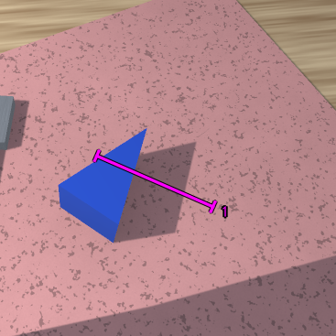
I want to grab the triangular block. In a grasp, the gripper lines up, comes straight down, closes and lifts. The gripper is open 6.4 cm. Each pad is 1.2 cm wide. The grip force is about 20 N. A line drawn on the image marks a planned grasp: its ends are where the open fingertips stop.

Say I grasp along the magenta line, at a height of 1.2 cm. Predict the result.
It's held firmly, and lifts cleanly.
